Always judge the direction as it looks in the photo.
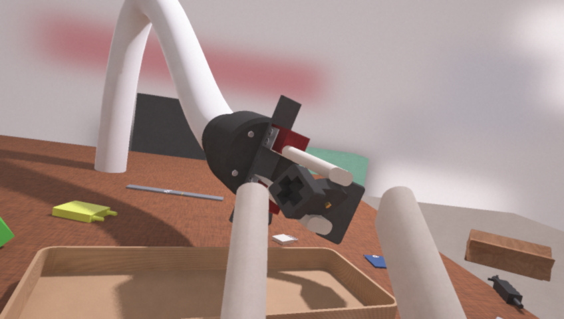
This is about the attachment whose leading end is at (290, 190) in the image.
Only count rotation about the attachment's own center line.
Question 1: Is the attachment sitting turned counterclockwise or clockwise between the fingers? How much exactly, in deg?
clockwise, 26.8°

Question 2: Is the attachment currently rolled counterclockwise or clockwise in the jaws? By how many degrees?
clockwise, 26.8°
